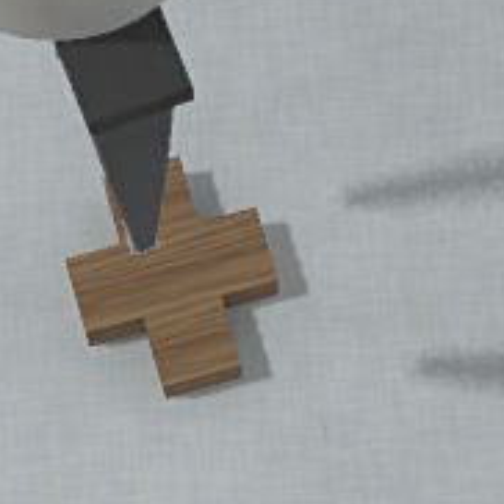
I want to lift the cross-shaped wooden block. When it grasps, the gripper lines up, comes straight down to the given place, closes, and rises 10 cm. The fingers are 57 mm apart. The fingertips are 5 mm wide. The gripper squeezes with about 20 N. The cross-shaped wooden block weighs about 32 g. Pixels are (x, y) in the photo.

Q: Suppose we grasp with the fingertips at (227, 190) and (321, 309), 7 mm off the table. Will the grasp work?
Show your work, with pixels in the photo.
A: Way in: clear.
The fingers overlap it by 8 mm from their tips.
They only catch its edge, so the first finger pushes it aside.
Answer: No.
